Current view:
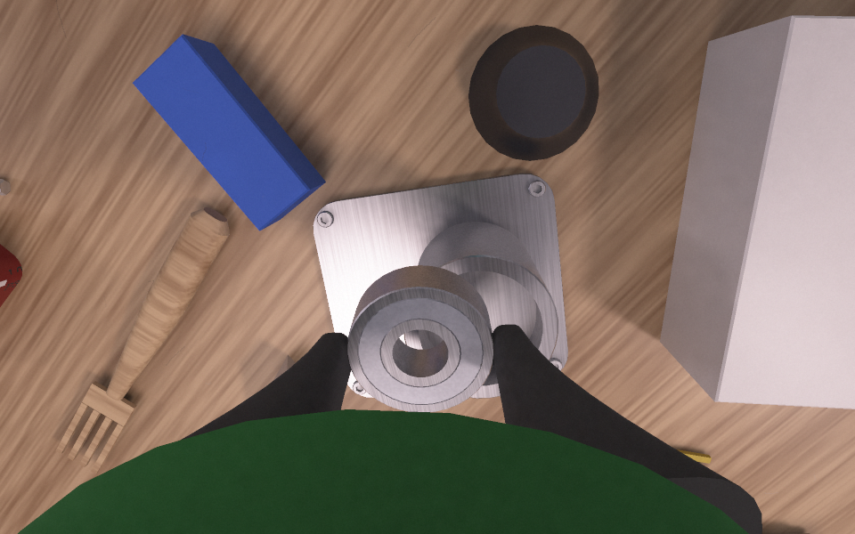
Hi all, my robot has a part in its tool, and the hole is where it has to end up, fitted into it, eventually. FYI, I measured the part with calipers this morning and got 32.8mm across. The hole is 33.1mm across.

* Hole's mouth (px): [480, 330]
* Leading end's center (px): [421, 327]
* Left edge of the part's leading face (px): [354, 326]
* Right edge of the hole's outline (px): [542, 332]
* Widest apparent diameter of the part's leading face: 135 px
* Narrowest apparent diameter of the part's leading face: 117 px
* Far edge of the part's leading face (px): [421, 383]
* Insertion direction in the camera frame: [0.06, -0.27, 0.96]
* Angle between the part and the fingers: 6°
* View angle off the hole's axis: 23°
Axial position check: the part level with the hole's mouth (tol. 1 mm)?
No
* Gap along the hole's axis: 13.0 mm
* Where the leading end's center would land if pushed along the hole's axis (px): [425, 308]
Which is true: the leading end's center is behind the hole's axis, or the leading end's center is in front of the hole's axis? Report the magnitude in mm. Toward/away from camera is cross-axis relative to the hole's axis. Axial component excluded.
In front, 5.6 mm
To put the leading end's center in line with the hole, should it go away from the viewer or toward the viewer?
Away
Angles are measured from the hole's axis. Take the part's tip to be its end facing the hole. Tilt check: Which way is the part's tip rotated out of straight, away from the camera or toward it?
The tip is rotated 8° toward the camera.
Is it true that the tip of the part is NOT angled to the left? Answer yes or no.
no
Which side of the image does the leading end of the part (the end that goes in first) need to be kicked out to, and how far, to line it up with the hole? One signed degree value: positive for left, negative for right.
-2°
